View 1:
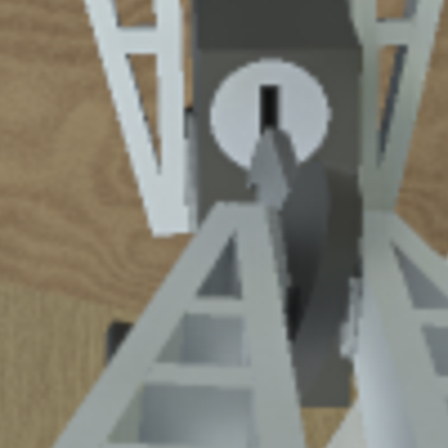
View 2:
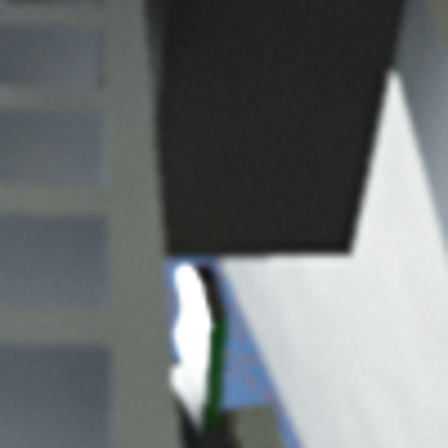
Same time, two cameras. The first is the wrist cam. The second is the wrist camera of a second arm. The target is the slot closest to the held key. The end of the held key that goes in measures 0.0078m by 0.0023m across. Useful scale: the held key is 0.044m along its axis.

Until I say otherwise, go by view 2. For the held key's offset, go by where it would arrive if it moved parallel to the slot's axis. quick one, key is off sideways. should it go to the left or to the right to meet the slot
to the right
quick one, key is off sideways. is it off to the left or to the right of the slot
to the left
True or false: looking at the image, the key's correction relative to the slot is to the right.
True
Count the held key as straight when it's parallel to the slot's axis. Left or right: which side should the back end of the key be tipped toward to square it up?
Left
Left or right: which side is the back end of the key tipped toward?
Right
